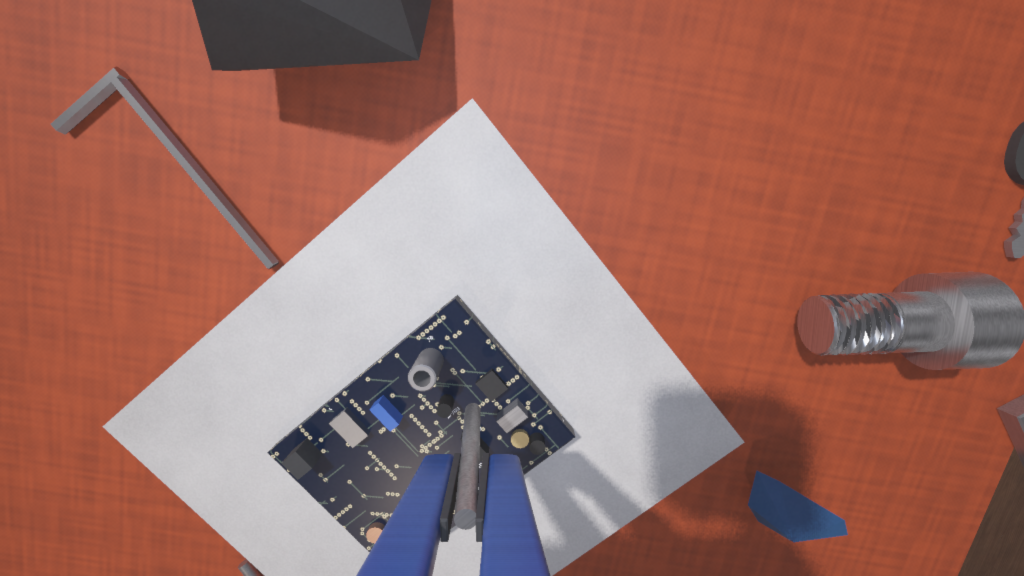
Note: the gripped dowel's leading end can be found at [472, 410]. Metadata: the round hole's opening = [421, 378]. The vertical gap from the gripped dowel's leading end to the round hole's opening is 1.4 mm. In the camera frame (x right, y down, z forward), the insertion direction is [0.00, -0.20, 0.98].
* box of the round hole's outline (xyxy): [413, 370, 430, 386]
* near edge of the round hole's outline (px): [424, 370]
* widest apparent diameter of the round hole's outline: 18 px
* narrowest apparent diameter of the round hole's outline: 16 px
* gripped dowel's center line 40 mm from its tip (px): [467, 502]
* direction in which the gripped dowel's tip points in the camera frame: [-0.06, -0.19, 0.98]
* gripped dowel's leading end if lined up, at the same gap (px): [420, 380]
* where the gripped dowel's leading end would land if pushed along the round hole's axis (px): [473, 408]
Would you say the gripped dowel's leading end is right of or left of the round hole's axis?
right
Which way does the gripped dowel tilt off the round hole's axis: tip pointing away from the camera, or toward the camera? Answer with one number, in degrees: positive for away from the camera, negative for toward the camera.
1.4
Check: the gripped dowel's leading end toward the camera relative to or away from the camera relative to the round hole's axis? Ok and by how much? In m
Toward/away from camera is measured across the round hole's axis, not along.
away, 0.0040 m
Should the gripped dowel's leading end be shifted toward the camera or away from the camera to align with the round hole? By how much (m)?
toward, 0.0040 m
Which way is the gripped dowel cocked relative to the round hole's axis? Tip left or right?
left
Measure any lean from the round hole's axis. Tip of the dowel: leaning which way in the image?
Left
